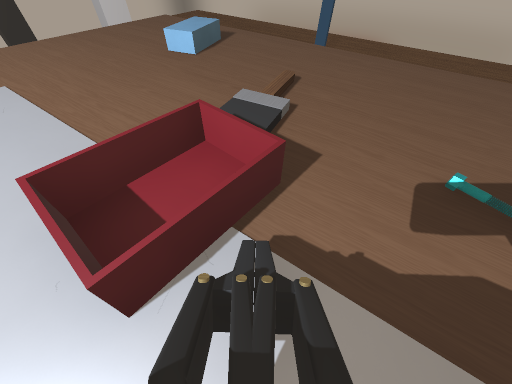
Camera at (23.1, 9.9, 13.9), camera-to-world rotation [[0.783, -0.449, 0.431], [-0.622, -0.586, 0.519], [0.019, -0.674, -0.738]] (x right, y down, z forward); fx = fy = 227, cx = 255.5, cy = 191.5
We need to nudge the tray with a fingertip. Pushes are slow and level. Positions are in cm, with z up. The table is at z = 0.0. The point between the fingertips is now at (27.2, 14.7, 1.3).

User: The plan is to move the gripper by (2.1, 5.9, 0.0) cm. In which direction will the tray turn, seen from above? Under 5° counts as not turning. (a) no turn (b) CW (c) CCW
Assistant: c

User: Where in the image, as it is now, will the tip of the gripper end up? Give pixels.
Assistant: (228, 183)

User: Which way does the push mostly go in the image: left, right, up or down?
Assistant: up

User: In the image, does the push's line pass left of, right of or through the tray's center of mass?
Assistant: Right of it

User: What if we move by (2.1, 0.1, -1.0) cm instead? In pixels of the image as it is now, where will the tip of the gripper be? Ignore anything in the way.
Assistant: (279, 243)

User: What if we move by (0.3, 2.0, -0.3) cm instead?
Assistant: (240, 232)

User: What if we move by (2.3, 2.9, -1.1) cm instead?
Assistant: (254, 215)

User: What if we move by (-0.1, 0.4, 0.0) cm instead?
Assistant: (250, 251)

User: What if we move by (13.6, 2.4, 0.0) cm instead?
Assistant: (356, 151)
